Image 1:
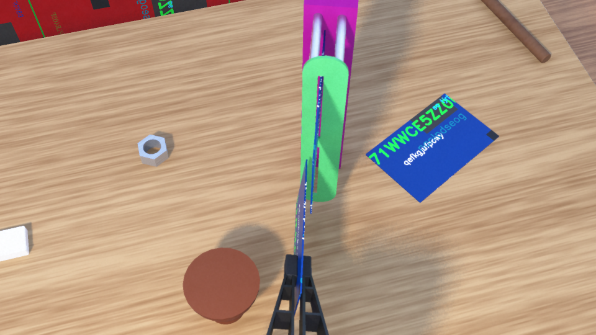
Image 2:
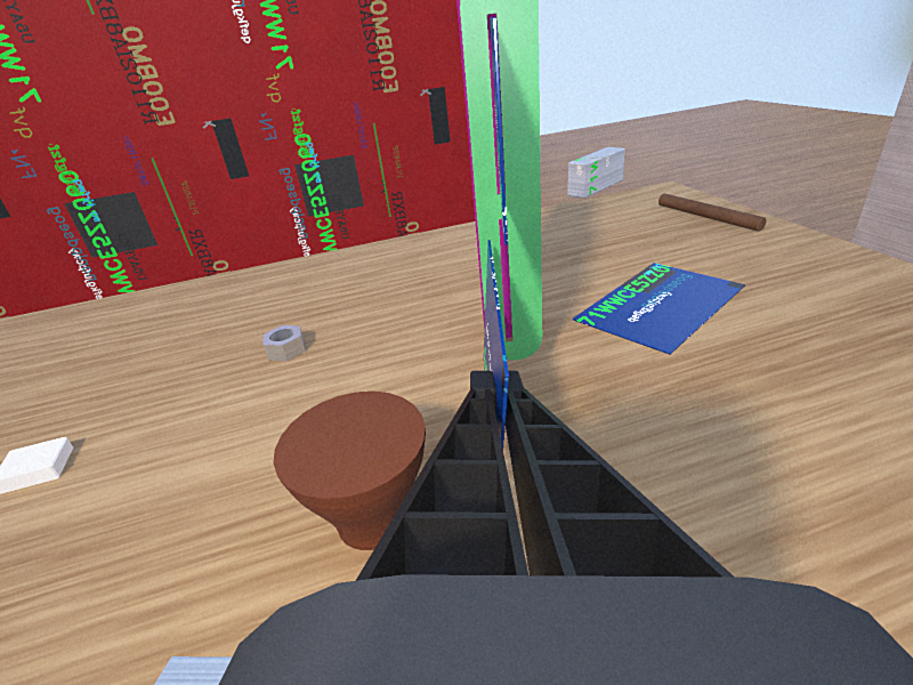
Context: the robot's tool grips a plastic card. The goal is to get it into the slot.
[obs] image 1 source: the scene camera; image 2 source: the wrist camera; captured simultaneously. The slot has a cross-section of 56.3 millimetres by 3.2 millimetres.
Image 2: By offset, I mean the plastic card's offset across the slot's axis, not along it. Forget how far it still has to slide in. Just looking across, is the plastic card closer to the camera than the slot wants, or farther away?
farther away

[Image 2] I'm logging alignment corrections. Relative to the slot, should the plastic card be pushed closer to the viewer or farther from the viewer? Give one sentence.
It should be pushed closer to the viewer.

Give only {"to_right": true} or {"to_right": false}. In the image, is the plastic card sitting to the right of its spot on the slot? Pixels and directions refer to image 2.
{"to_right": false}

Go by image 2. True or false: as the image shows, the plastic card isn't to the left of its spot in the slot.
False

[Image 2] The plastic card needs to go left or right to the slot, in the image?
Right

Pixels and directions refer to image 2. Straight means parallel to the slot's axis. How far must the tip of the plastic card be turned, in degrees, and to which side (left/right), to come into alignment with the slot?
2 degrees, right

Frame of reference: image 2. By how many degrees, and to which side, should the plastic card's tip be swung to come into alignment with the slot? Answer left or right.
2 degrees, right

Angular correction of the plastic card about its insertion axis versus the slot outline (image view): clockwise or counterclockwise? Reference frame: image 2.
counterclockwise
